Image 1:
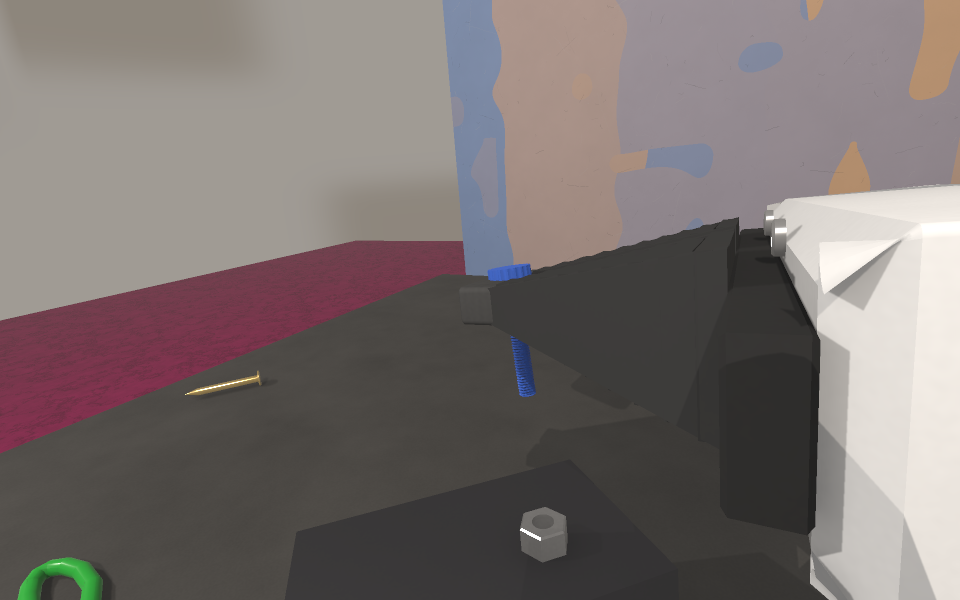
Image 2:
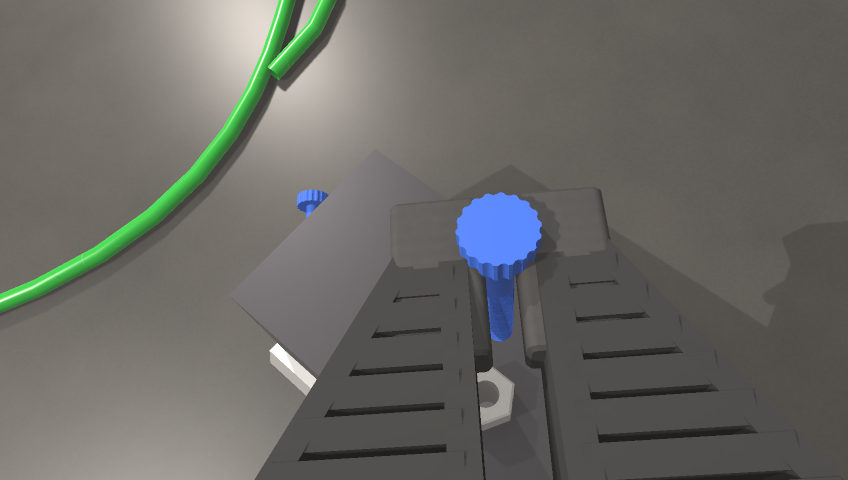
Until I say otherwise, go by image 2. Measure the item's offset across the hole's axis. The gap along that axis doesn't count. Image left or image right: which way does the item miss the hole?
Image right
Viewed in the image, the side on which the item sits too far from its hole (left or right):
Right
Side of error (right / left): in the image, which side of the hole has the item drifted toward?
Right
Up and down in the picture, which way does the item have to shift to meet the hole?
Down
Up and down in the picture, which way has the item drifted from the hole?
Up
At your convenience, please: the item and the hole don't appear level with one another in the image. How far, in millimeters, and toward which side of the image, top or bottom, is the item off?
Toward the top, 2.6 mm
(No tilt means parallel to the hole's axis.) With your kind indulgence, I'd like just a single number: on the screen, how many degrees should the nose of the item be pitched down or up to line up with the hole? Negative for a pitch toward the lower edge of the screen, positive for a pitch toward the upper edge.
+4°
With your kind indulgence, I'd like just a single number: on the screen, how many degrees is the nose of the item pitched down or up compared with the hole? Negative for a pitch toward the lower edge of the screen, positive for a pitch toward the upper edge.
-4°
